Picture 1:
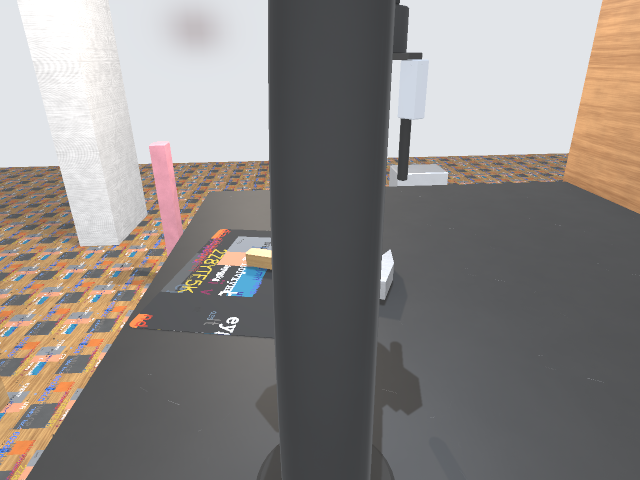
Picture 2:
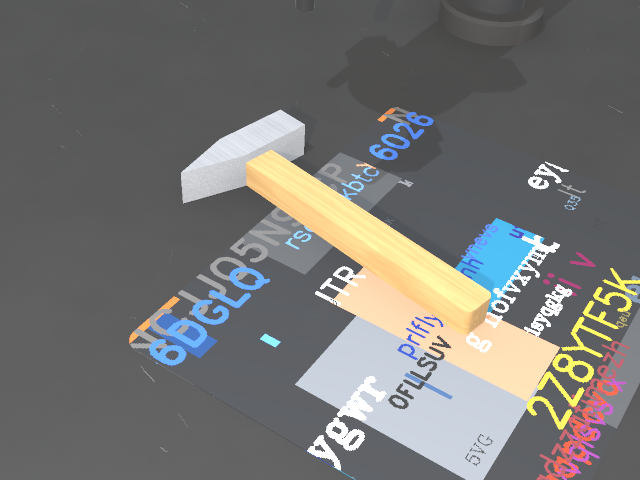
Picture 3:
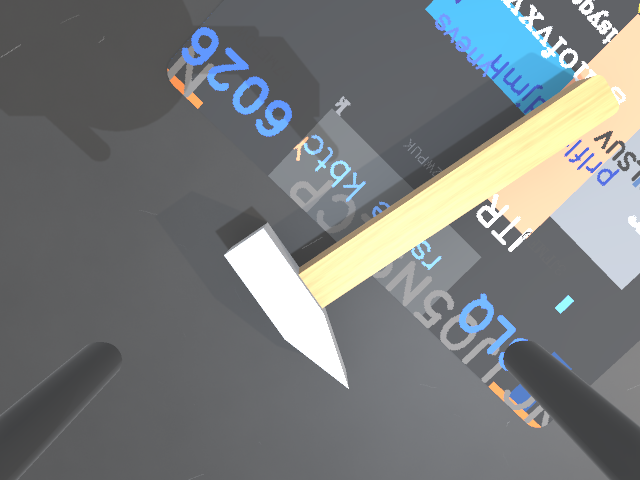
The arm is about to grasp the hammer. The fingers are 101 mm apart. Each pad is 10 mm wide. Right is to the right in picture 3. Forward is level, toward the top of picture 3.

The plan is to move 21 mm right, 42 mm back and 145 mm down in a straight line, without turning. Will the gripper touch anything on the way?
No.
